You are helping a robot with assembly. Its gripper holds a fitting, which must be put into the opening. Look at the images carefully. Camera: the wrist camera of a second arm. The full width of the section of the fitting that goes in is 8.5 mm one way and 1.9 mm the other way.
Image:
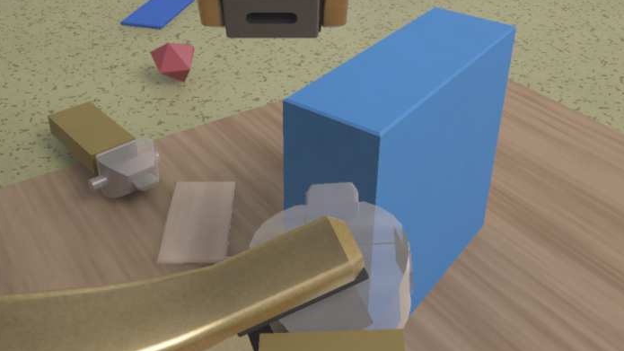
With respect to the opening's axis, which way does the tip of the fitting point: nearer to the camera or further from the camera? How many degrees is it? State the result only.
1.3 degrees further
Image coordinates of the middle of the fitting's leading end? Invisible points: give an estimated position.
[331, 186]
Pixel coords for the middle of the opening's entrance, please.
[271, 18]
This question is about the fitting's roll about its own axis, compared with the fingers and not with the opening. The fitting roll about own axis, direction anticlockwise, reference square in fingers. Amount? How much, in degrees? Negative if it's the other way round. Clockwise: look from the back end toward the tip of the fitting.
1.1
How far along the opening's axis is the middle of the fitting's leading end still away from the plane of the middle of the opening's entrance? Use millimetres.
28 mm
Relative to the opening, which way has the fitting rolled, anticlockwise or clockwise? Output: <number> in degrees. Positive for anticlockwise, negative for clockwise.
8.0
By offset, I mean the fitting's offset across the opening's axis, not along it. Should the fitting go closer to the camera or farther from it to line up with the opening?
Closer
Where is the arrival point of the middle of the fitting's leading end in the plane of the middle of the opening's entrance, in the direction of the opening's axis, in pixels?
[326, 65]
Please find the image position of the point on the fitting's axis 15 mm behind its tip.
[332, 268]
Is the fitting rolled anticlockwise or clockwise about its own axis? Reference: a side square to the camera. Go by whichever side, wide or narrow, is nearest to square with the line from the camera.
Anticlockwise
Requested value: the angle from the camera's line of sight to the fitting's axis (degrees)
53.8
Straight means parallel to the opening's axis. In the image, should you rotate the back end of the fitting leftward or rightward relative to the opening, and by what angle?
Rightward, 1.5°
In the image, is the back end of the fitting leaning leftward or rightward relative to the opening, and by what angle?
Leftward, 1.5°
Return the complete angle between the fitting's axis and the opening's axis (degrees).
2.0
